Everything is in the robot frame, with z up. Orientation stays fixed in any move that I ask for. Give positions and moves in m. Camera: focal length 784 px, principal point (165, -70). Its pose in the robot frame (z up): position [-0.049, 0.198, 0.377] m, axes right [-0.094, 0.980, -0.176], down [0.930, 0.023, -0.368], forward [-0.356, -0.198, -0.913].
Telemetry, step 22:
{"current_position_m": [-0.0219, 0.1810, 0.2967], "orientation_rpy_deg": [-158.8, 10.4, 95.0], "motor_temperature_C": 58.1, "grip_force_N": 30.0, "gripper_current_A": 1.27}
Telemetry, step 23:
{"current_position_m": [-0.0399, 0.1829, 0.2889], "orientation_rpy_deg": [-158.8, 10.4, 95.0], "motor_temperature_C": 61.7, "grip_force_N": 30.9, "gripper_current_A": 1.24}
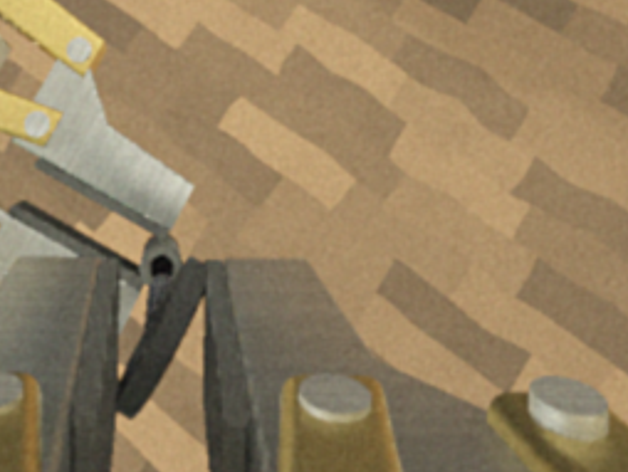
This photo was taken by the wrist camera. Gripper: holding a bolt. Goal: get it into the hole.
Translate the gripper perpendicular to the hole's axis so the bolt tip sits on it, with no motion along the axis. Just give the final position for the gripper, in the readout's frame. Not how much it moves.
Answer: [-0.0398, 0.1829, 0.2889]

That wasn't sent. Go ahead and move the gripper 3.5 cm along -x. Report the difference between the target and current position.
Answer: [-0.0350, 0.0000, 0.0000]

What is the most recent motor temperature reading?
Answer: 61.7 C
